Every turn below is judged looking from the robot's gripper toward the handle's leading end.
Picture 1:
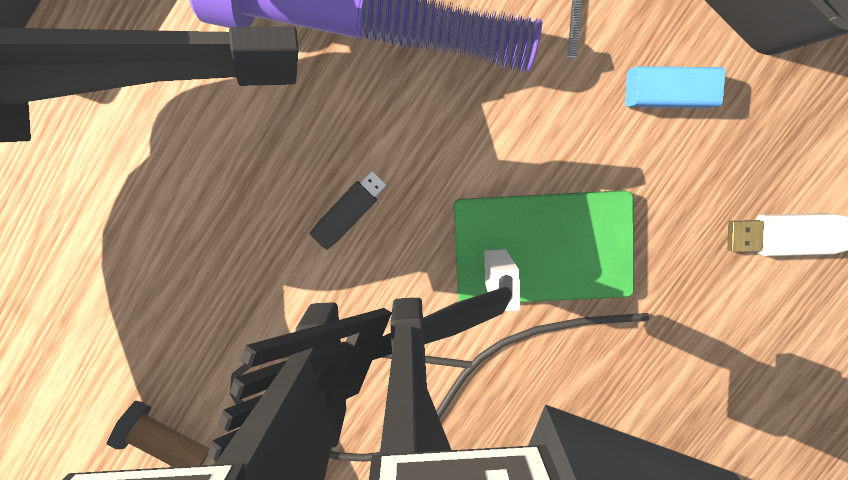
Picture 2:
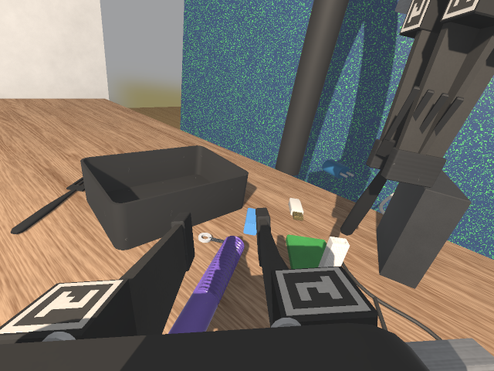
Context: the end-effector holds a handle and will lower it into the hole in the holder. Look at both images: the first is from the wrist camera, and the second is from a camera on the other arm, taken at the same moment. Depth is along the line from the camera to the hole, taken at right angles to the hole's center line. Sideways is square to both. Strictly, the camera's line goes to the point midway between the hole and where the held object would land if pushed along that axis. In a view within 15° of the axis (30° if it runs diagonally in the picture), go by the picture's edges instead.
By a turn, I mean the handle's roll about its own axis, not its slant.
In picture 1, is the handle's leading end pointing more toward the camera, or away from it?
away

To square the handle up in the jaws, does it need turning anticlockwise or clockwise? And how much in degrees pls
anticlockwise, 28 degrees

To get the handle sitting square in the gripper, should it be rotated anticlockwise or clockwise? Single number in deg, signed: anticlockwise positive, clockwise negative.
28
